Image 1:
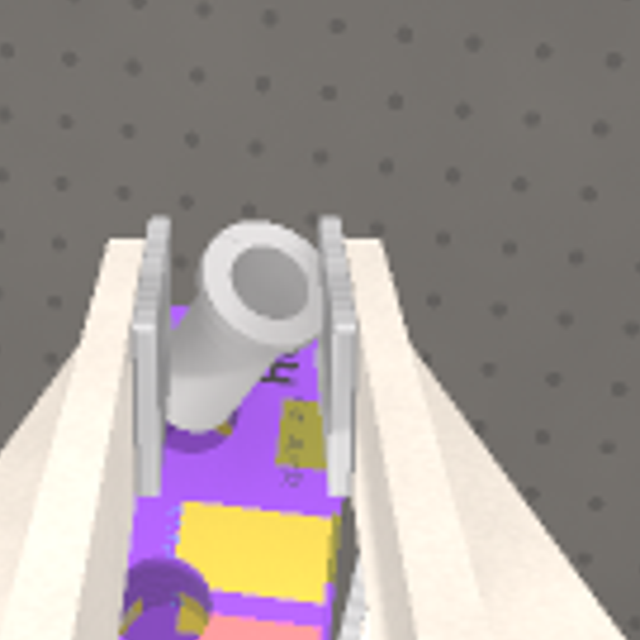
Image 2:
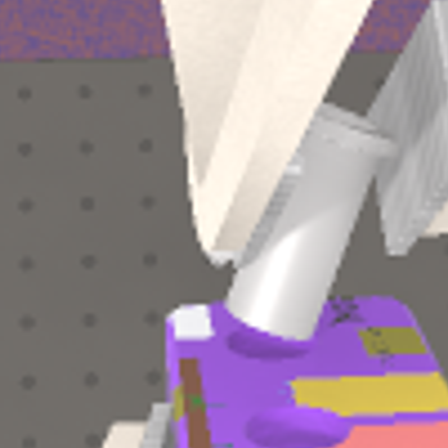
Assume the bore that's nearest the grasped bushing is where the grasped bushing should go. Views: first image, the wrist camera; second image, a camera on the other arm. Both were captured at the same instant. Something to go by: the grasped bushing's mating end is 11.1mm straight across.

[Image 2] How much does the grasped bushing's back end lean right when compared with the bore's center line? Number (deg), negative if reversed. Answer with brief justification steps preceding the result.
Tip at [268, 319]
20 mm back along its center line: [326, 163]
If it were straight, that would be at [267, 156]
The difference has a component of 59.1 px right
At about 8.67 px/mm, that's 59.1 / 8.67 = 6.8 mm
Its back end leans asin(6.8 / 20) = 20° that way, so its tip points left
Final answer: 20
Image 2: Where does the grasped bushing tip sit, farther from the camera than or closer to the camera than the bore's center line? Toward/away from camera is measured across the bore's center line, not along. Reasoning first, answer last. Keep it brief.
Image 2: tip at [268, 319], bore at [272, 341]
Image 1: tip at [190, 388], bore at [191, 409]
Let g be the gap along the axis, d the offset away from image 2's camera, and s the offset to the right in image 2
s ≈ -0.4 mm
In image 2 it looks 2.6 mm out along the axis: 0.92 g + 0.38 d = 2.6
In image 1 it looks 2.4 mm out along the axis: 0.44 g + 0.86 d - 0.27 s = 2.4
Solving: g = 2.2 mm, d = 1.5 mm
Final answer: Farther
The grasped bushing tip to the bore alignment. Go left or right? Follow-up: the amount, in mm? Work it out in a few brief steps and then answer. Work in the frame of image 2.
Tip at [268, 319], bore at [272, 341]
Gap along the axis ≈ 2.1 mm
Pushed straight in, it lands at [269, 336]
Its miss has a component of 3.6 px left
Scale that way ≈ 8.28 px/mm
Offset = 3.6 / 8.28 = 0.4 mm
Final answer: 0.4 mm right
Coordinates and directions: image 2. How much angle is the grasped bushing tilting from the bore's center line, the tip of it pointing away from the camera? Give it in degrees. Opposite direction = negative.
-6
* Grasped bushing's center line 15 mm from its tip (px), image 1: [234, 329]
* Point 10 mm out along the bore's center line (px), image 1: [189, 370]
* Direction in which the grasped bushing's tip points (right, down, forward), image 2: [-0.34, 0.88, 0.32]
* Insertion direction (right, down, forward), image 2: [-0.01, 0.89, 0.45]
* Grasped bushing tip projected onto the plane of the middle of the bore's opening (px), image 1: [191, 396]
